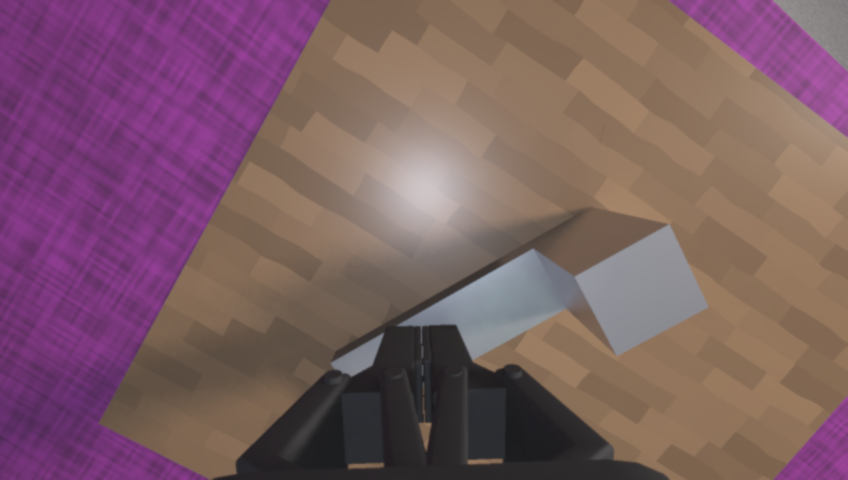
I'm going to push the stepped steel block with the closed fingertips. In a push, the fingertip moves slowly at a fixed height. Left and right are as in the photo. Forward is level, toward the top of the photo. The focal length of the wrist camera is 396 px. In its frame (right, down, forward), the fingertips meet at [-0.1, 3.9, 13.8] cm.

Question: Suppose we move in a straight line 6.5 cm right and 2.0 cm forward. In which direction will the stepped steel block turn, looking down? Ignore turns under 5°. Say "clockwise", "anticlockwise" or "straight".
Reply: straight
